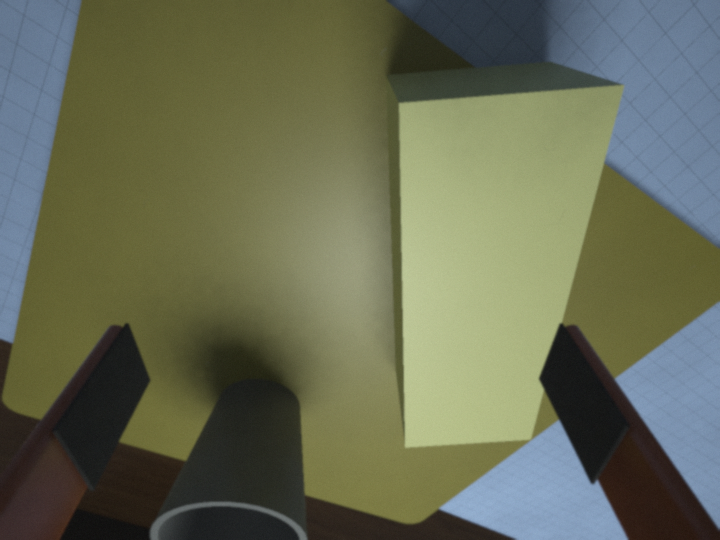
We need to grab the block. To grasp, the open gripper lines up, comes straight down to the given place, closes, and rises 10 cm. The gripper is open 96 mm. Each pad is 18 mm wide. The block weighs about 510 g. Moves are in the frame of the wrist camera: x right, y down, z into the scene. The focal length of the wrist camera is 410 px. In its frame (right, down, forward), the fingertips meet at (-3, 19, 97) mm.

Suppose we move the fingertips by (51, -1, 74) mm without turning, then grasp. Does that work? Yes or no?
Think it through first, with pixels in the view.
Open fingertips: (360, 314) and (589, 314)
Their height above the table: 47 mm
Way in: clear.
The fingers overlap it by 5 mm from their tips.
Width at the pads: 66 mm
Once gripped, the pads press on it about 5° from head-on.
Weight: about 510 g
Center of mass: (467, 281), 3 mm horizontally from the middle of where it's gripped
The pads can hold that.
Answer: Yes

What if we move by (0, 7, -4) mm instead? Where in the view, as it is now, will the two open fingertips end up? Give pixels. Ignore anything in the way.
(131, 387) and (555, 385)

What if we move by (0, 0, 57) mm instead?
(222, 321) and (478, 321)
